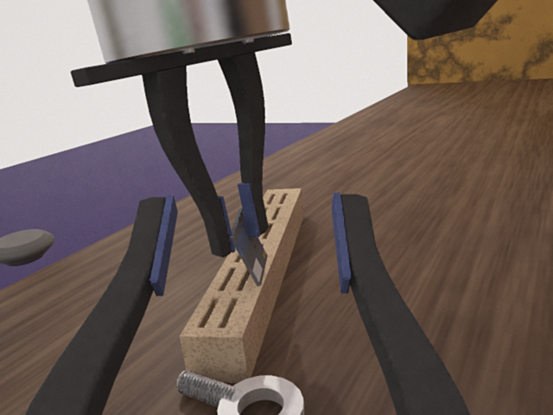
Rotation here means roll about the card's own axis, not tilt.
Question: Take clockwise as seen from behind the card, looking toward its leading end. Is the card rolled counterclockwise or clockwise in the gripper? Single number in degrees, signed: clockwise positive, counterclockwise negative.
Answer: -29
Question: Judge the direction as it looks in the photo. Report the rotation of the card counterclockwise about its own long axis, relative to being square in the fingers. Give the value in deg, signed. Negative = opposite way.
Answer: 29
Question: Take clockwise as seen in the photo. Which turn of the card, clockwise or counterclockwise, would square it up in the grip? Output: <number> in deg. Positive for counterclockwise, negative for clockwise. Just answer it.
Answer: -29
